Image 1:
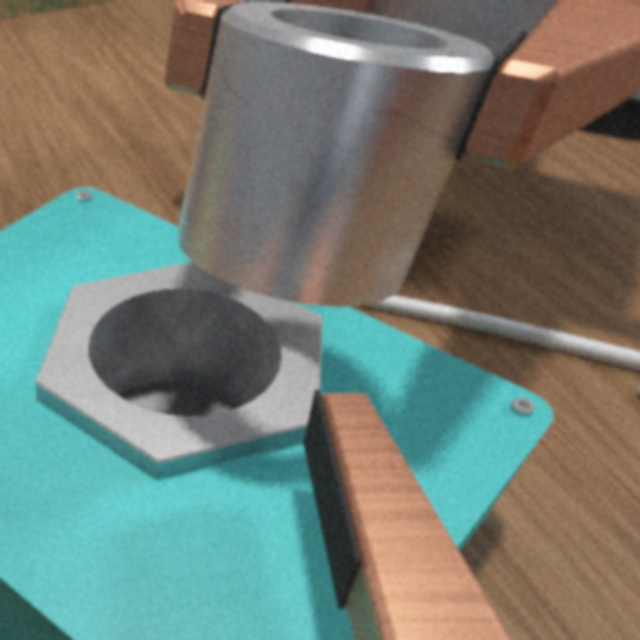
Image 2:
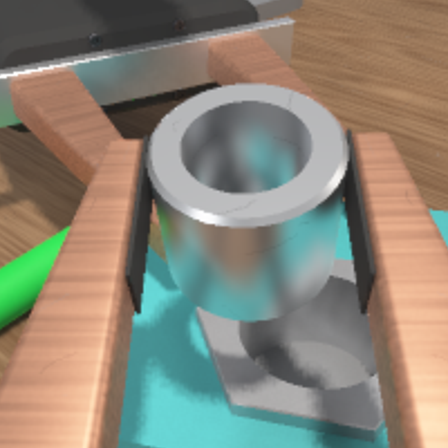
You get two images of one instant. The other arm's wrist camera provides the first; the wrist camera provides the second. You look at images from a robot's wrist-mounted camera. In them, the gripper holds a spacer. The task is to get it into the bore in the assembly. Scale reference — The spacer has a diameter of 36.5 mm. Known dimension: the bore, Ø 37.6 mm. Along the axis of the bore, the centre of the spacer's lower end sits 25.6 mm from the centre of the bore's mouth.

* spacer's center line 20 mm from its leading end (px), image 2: (247, 187)
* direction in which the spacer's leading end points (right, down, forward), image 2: [0.10, 0.63, 0.77]
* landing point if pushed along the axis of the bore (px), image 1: (260, 371)
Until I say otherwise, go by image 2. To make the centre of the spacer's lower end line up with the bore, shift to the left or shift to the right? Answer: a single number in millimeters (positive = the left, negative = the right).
-15.5
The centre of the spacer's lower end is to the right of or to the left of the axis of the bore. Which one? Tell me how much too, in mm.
15.5 mm left
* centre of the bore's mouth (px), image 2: (315, 325)
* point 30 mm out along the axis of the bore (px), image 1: (200, 205)
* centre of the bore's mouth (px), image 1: (183, 347)
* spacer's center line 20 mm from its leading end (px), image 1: (329, 120)
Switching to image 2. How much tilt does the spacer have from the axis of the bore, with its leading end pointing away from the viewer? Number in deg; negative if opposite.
13.5
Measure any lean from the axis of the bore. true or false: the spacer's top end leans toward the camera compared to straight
true
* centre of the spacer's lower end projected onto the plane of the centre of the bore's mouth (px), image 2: (250, 328)
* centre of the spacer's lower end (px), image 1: (287, 253)
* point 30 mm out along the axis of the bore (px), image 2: (323, 228)
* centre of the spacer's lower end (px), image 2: (249, 248)
